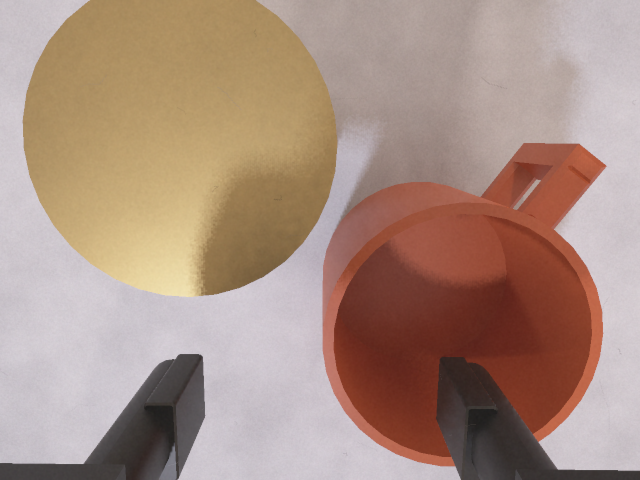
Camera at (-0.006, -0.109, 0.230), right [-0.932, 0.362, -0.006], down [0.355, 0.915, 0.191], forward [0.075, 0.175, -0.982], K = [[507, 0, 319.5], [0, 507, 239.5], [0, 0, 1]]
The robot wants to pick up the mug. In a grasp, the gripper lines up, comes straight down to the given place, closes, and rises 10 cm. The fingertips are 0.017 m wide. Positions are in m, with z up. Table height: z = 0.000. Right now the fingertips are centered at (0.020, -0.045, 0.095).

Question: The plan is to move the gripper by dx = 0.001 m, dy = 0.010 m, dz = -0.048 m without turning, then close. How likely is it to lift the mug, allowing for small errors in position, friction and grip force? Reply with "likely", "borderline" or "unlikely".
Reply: likely

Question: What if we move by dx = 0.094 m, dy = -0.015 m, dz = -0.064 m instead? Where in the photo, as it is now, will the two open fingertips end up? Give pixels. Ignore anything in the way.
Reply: (21, 358) and (180, 359)

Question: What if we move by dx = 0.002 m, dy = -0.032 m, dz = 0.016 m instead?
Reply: (131, 306) and (402, 309)

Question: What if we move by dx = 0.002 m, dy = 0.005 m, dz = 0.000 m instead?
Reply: (204, 404) and (436, 406)

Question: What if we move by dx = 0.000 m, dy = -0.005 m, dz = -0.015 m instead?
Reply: (209, 349) and (421, 352)

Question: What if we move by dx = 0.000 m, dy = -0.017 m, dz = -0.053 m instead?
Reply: (218, 283) and (392, 284)

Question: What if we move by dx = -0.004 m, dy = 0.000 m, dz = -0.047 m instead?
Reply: (242, 324) and (419, 326)

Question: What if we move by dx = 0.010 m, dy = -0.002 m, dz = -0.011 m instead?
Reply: (181, 372) and (397, 374)

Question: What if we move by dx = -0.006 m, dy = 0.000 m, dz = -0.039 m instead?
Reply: (244, 329) and (428, 331)
